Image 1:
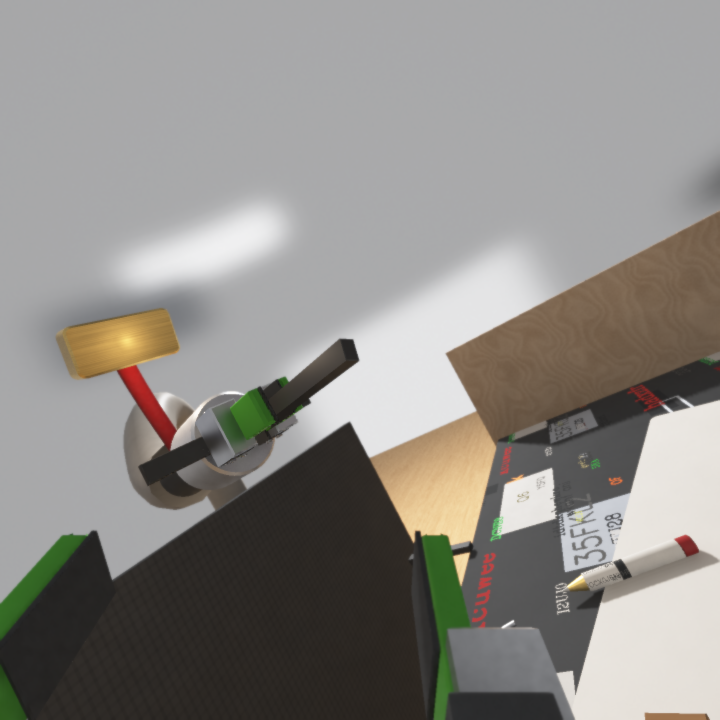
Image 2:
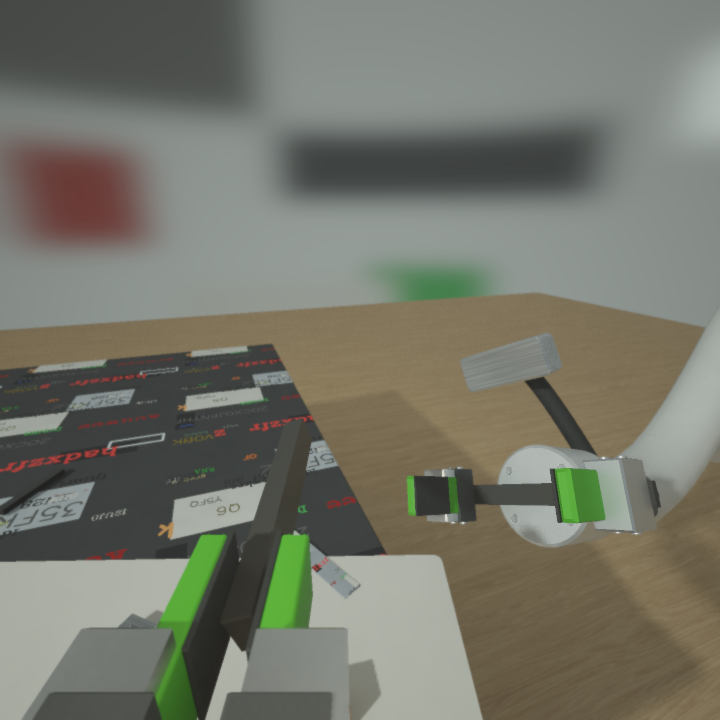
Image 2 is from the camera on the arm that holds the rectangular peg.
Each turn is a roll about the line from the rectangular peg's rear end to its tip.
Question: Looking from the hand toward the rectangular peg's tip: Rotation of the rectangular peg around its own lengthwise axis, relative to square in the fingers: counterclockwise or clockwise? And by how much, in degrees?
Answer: counterclockwise, 19°
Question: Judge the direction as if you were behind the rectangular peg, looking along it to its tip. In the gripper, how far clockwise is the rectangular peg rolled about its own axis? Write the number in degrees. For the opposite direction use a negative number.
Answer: -19
